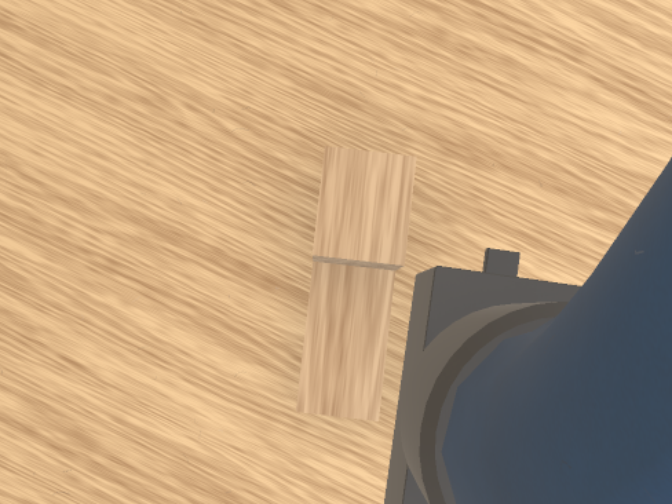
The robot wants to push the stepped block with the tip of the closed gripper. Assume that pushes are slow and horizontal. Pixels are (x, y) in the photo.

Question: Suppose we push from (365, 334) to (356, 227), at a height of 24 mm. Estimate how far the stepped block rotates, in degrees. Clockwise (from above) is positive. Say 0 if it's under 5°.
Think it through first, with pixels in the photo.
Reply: In the photo, it goes mostly up.
The center of mass is at (357, 245).
The push's line passes through the center of mass.
Pushing up, through the center of mass, slides it with almost no turn.
Answer: 0
